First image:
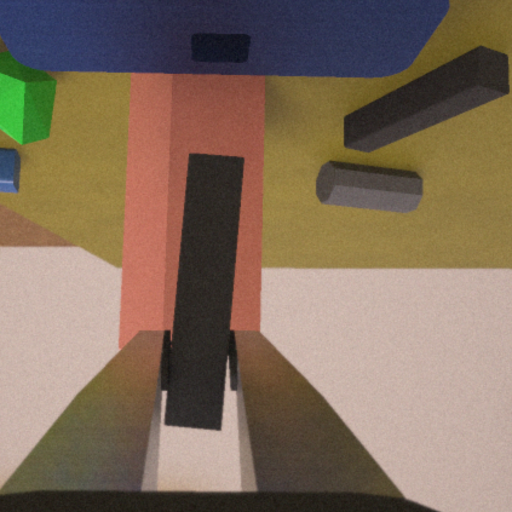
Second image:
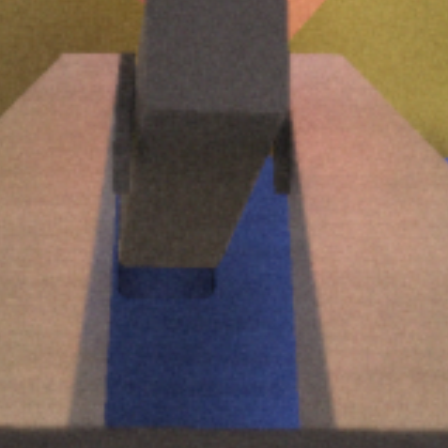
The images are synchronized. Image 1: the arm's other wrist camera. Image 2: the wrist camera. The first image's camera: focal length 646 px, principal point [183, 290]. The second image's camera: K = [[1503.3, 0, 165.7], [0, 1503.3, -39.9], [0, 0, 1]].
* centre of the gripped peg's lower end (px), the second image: [170, 216]
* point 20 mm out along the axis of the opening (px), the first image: [218, 122]
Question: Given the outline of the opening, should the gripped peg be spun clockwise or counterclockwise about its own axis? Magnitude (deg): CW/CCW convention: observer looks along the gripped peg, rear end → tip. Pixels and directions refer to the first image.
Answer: 0 deg
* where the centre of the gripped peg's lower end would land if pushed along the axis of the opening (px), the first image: [219, 45]
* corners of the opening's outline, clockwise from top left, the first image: [191, 33], [251, 34], [247, 62], [191, 61]
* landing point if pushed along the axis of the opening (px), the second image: [167, 260]
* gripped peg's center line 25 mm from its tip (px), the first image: [207, 260]
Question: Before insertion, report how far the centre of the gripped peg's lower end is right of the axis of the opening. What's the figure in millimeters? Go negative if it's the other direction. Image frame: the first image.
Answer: -0.2
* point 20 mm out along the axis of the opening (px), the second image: [167, 222]
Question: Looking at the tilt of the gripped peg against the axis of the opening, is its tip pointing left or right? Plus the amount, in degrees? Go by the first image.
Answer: right, 3 deg
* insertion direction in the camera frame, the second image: [-0.01, 0.37, 0.93]
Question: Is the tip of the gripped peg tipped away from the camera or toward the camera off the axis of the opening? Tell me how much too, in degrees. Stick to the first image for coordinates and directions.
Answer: toward, 2 deg
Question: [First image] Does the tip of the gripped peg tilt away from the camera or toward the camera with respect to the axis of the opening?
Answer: toward
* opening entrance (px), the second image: [166, 249]
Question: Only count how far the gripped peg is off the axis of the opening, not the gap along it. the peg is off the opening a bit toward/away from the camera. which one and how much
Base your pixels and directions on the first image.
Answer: toward, 1.7 mm
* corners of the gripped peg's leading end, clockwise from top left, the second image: [120, 166], [220, 169], [220, 268], [118, 266]
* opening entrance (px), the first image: [220, 48]
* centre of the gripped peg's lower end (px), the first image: [216, 162]
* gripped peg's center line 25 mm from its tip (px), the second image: [184, 164]
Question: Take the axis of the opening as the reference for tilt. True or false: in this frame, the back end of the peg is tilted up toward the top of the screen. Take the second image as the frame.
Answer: True
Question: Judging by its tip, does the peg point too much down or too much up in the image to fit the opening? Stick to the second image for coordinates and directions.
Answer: down
